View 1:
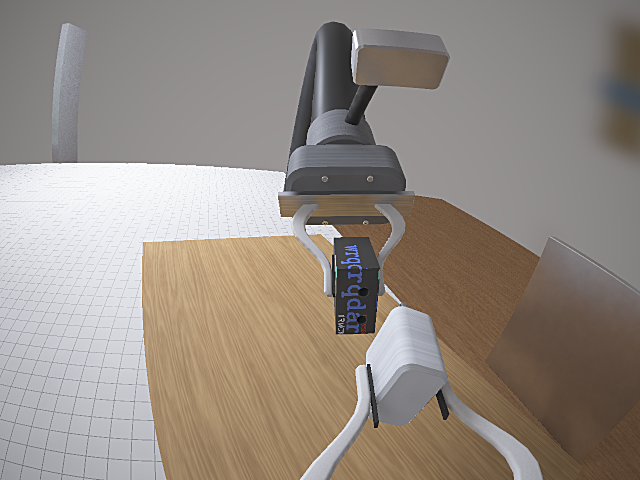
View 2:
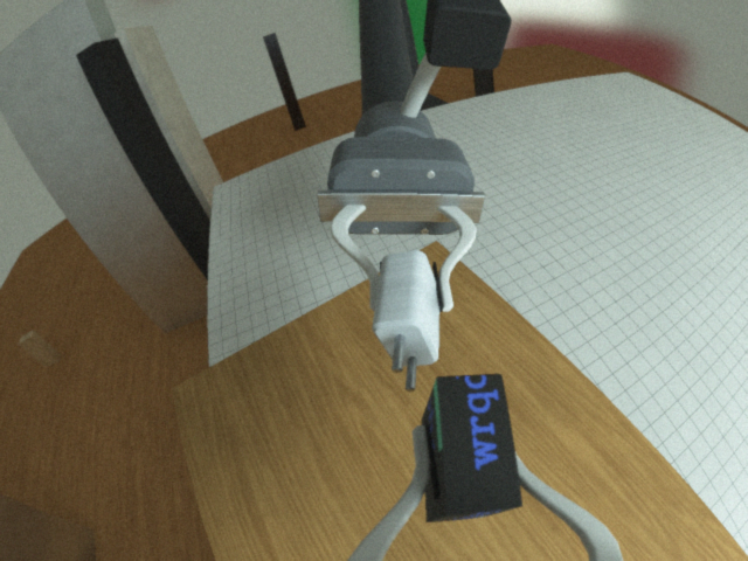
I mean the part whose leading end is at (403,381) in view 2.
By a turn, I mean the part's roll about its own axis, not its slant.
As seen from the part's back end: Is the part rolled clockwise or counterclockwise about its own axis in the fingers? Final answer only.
Clockwise
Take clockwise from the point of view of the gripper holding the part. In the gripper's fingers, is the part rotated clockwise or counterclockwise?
Clockwise
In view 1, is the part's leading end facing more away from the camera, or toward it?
Away
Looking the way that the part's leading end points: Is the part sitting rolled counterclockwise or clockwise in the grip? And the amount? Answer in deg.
Clockwise, 21°
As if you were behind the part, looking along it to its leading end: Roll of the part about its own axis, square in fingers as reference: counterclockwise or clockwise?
Clockwise
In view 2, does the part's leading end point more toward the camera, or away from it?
Toward
